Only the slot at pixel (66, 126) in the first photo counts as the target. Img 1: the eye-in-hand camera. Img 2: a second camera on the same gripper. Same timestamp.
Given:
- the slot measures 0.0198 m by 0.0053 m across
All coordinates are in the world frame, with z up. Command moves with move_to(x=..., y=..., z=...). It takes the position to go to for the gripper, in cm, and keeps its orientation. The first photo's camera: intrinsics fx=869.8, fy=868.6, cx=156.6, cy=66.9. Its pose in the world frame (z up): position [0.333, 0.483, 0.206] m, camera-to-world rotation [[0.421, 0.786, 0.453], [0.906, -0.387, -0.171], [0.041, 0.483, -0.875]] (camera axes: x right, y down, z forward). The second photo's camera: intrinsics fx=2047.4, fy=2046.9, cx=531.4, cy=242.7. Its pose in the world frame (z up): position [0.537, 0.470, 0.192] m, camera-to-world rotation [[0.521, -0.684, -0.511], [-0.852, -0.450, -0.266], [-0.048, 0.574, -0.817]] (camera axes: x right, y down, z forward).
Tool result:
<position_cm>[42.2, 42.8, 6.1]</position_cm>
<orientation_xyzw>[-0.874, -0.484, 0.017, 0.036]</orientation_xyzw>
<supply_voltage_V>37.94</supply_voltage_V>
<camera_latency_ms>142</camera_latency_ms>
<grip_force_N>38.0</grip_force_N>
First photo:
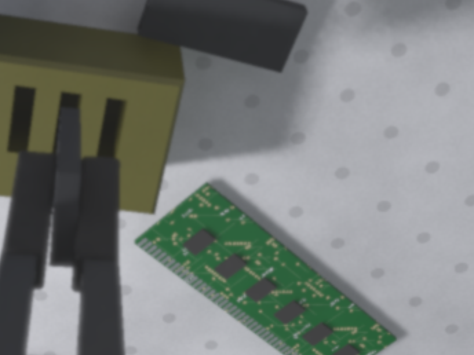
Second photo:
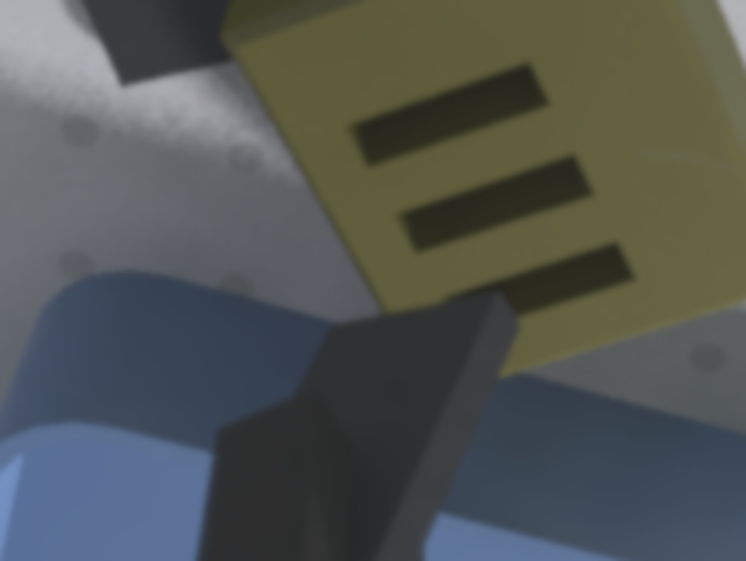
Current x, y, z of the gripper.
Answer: [42.2, 42.8, 6.1]
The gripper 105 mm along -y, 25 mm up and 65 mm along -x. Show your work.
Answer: Now at [42.2, 42.8, 6.1]
Move by [-6.5, -10.5, 2.5]
x: 42.2 - 6.5 = 35.7
y: 42.8 - 10.5 = 32.3
z: 6.1 + 2.5 = 8.6
=> move_to(x=35.7, y=32.3, z=8.6)
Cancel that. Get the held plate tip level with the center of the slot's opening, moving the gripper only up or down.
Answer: move_to(x=42.2, y=42.8, z=4.4)
